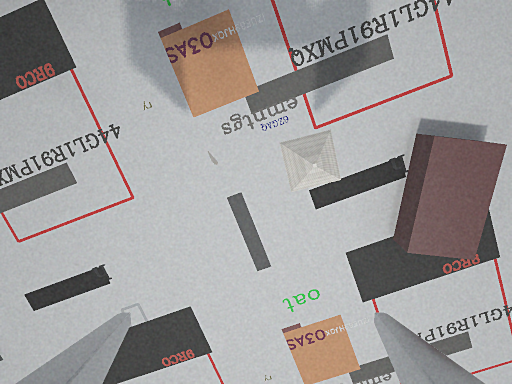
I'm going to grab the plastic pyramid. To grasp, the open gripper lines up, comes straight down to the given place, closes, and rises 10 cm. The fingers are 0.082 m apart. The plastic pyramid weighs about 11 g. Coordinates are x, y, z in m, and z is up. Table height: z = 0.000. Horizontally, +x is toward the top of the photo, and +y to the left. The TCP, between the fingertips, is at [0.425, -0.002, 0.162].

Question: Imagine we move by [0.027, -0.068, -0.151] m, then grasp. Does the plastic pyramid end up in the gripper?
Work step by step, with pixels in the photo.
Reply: Open fingertips: [291, 166] and [400, 166]
Their height above the table: 0.011 m
Way in: clear.
The fingers overlap it by 0.009 m from their tips.
They meet a corner or a slope.
That's too steep for friction to hold.
Answer: No

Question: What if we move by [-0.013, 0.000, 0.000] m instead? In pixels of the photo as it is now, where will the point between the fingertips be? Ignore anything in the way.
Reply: [252, 352]

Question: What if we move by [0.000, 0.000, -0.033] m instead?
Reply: [253, 272]
